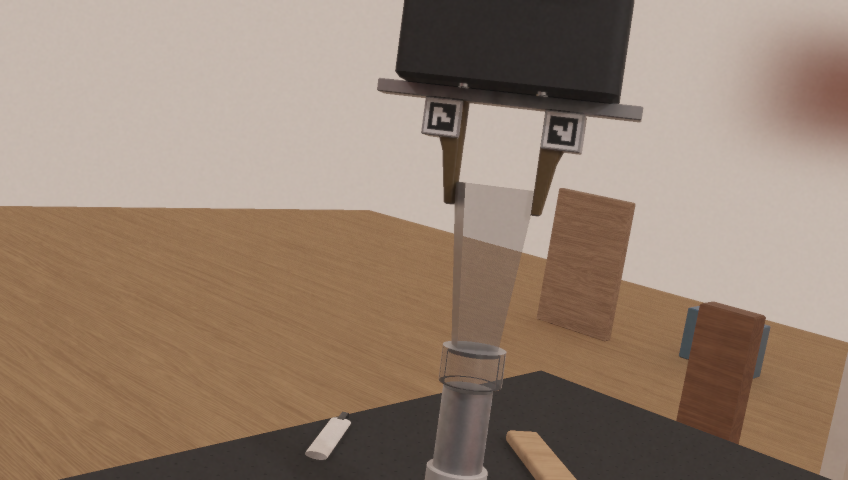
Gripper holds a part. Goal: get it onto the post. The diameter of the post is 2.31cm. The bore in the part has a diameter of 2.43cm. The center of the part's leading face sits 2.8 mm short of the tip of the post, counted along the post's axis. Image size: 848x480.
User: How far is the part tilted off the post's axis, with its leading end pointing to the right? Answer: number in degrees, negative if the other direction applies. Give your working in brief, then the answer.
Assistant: Leading end at (469,383)
50 mm back along its center line: (483,275)
If it were straight, that would be at (484,275)
The difference has a component of 0.9 px to the left
At about 2.22 px/mm, that's 0.9 / 2.22 = 0.4 mm
Its back end leans asin(0.4 / 50) = 0° that way
So: 0

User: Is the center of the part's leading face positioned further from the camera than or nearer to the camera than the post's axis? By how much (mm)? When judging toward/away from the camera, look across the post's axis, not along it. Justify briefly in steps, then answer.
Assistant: Leading end at (469,383), post at (468,388)
Gap along the axis ≈ 2.8 mm
Pushed straight on, it lands at (469,389)
Its miss has a component of 1.1 px nearer to the camera
Scale that way ≈ 0.51 px/mm
Offset = 1.1 / 0.51 = 2.2 mm
So: 2.2 mm nearer
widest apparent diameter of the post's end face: 50 px
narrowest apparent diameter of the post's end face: 12 px
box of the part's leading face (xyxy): [438, 375, 501, 392]
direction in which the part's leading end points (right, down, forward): [-0.12, 0.99, 0.07]
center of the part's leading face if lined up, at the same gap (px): (468,382)
